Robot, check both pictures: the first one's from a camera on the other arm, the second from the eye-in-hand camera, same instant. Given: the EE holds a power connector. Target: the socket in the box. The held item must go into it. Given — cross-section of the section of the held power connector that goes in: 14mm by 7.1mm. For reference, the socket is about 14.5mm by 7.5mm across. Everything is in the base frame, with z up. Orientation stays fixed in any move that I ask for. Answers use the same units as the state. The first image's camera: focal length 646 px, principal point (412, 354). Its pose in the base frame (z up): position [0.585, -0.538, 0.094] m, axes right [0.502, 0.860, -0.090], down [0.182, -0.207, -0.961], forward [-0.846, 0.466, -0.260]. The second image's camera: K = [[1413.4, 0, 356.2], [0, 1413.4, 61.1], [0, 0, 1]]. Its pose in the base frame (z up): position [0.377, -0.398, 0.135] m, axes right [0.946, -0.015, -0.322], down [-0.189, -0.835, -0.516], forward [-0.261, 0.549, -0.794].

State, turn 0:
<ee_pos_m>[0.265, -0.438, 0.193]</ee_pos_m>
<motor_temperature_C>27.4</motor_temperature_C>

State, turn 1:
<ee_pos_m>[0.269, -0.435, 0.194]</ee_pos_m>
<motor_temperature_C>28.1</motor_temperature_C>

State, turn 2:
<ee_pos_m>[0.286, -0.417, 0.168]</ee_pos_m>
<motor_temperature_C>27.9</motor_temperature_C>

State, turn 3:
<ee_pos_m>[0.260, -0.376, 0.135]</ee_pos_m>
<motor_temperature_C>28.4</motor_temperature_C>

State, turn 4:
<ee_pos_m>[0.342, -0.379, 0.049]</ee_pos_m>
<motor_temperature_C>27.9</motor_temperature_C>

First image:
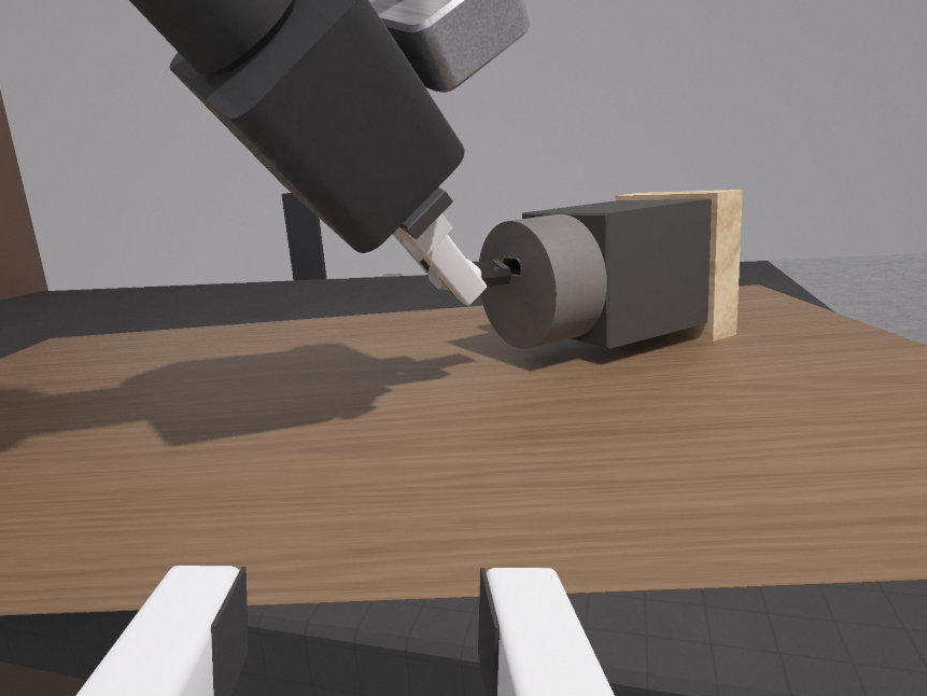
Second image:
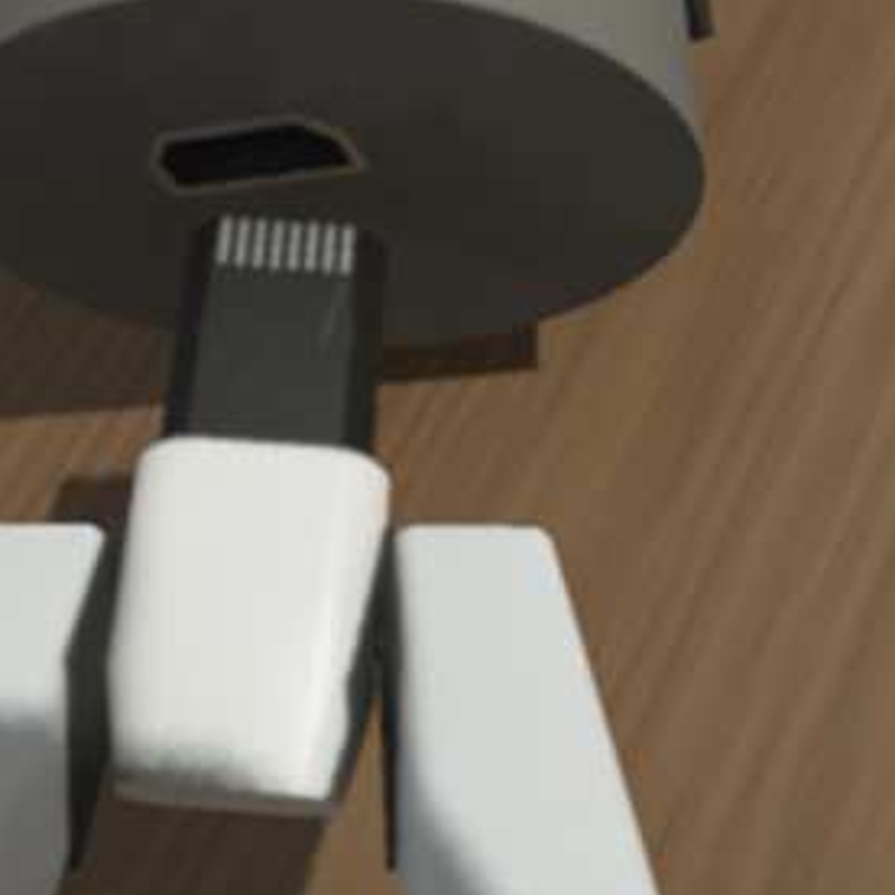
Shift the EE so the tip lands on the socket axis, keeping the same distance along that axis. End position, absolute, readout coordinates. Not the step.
[0.339, -0.379, 0.050]
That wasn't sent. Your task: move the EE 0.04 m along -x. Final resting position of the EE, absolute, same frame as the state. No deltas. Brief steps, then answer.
Now at [0.342, -0.379, 0.049]
Move by [-0.040, 0.000, 0.000]
x: 0.342 - 0.040 = 0.302
y: -0.379 + 0.000 = -0.379
z: 0.049 + 0.000 = 0.049
Answer: [0.302, -0.379, 0.049]
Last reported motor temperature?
27.9 C
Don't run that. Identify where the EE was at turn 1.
[0.269, -0.435, 0.194]
